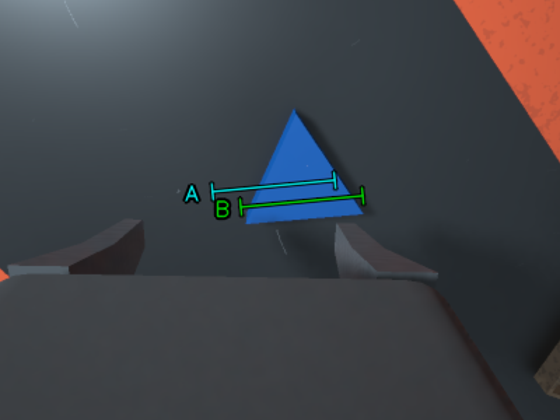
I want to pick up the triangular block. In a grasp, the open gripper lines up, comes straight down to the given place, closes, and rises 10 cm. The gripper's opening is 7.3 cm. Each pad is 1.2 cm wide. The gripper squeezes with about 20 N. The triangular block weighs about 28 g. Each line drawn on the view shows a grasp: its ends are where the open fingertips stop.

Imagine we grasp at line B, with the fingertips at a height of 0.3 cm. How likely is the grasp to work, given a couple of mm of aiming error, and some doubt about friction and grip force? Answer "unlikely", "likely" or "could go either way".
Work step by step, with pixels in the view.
Open fingertips: (240, 207) and (362, 195)
Way in: clear.
The fingers overlap it by 1.3 cm from their tips.
Width at the pads: 6.6 cm
Once gripped, the pads press on it head-on.
Weight: about 28 g
Center of mass: (300, 180), 1.8 cm horizontally from the middle of where it's gripped
The pads can hold that.
Answer: likely
